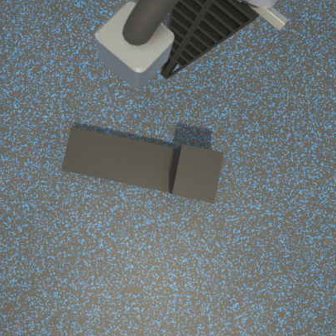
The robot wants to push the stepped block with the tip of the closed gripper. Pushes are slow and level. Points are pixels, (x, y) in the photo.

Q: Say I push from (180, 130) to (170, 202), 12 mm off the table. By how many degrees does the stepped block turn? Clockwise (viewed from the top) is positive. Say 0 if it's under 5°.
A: 39
